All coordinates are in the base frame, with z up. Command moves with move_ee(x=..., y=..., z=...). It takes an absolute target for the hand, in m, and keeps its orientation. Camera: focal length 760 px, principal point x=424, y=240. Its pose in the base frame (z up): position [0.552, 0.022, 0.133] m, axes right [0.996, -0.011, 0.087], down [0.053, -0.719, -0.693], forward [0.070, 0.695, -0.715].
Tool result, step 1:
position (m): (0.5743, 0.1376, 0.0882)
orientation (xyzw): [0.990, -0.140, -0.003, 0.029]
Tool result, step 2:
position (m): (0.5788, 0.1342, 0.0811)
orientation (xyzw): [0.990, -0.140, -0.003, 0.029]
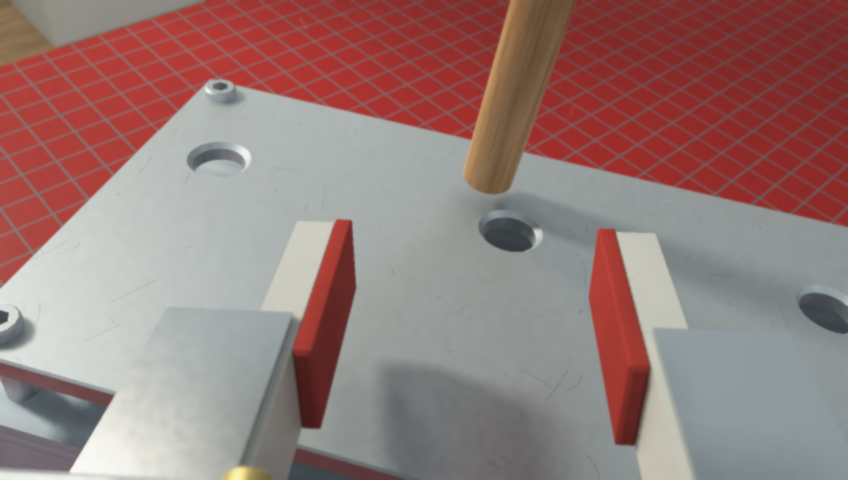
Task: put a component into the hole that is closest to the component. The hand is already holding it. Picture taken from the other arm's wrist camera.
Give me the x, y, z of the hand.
(0.5788, 0.1342, 0.0811)
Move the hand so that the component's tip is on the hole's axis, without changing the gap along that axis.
move_ee(x=0.5832, y=0.1233, z=0.0820)
